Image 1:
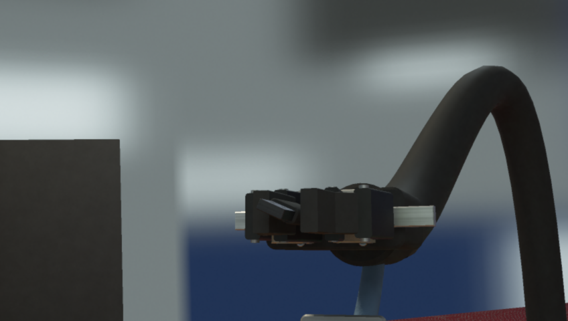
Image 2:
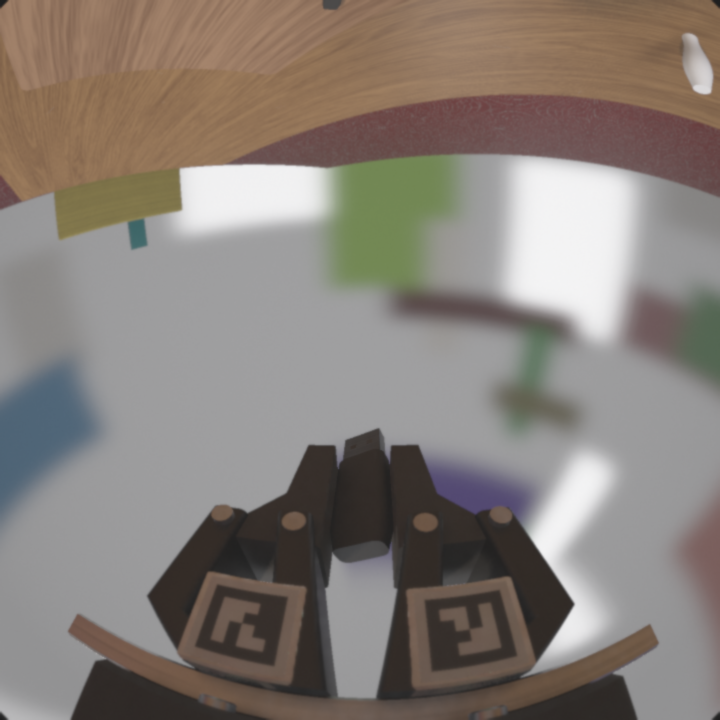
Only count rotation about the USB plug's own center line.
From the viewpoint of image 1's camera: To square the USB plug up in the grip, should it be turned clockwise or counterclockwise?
counterclockwise

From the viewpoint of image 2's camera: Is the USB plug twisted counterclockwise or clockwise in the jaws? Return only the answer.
counterclockwise

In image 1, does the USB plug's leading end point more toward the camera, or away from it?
toward

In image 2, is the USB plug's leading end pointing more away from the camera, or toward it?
away

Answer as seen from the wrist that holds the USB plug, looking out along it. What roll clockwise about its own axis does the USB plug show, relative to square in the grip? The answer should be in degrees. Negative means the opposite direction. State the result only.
-24
